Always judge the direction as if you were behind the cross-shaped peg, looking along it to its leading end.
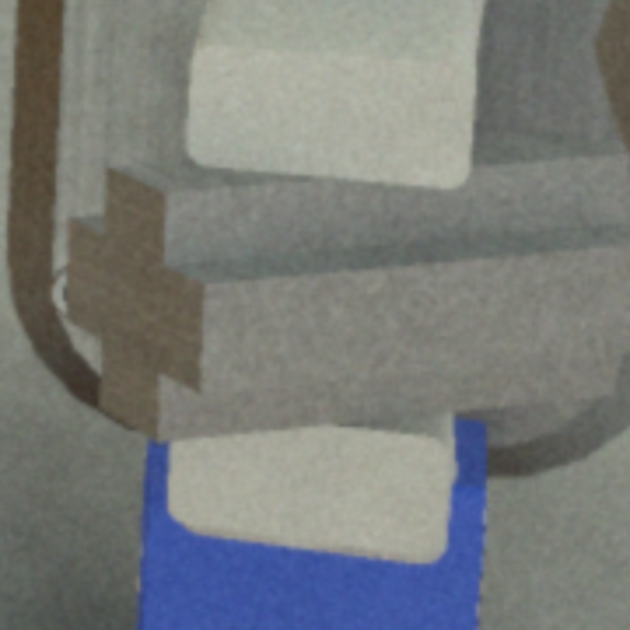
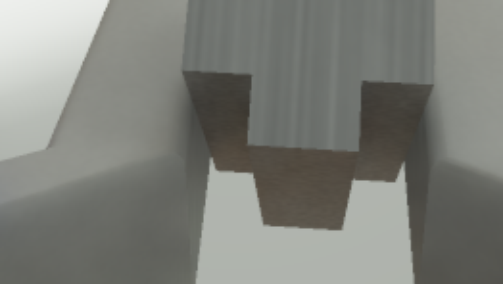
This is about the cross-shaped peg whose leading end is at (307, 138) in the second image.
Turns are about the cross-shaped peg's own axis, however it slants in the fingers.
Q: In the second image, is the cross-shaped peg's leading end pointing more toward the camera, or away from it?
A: Away

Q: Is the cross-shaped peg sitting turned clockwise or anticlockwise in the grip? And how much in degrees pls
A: 2° clockwise

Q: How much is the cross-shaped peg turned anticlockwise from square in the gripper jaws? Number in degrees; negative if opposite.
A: -2
